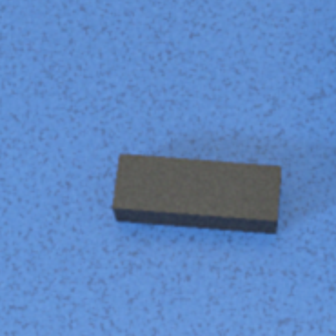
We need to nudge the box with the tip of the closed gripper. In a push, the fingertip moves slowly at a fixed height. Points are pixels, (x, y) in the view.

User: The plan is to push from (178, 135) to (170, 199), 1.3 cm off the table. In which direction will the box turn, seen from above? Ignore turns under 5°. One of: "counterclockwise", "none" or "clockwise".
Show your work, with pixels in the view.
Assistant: In the view, it goes mostly down.
The center of mass is at (198, 194).
The push's line passes left of the center of mass.
Pushing down, left of the center of mass, turns it counterclockwise.
Answer: counterclockwise
